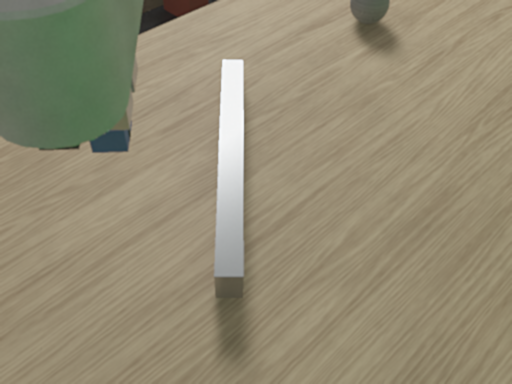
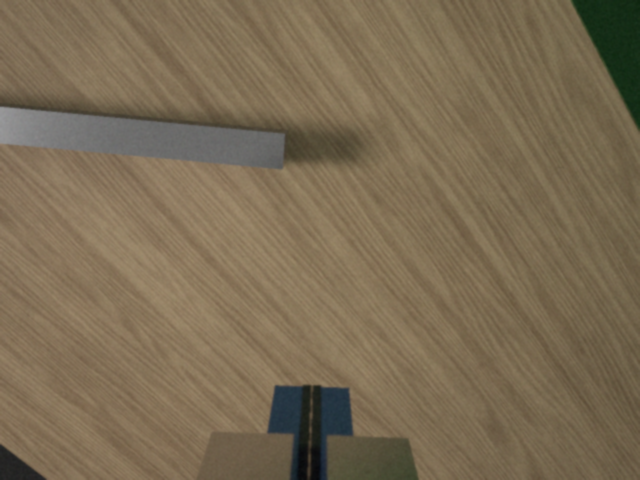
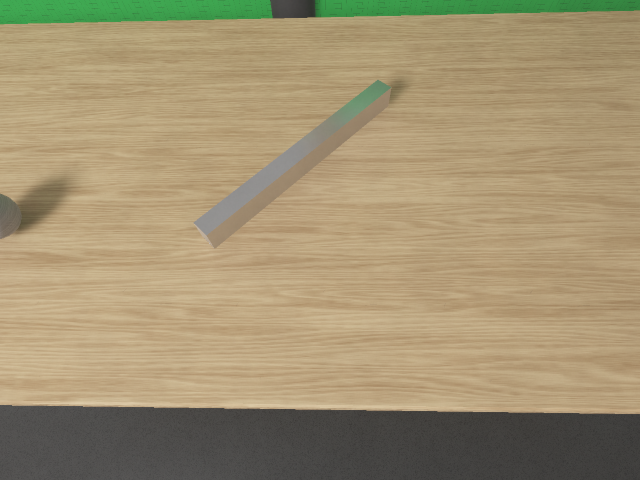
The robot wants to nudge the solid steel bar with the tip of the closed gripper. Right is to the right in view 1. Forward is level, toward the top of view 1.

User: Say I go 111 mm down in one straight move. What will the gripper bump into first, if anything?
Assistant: Nothing
